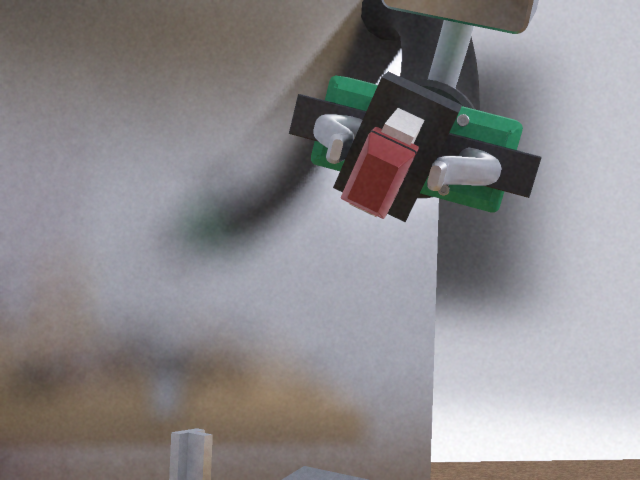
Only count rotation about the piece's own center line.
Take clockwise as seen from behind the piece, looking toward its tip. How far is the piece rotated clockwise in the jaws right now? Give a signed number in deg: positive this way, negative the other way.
-11
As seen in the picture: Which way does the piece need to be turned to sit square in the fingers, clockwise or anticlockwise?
anticlockwise
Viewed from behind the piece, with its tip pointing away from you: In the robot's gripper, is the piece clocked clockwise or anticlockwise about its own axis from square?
anticlockwise
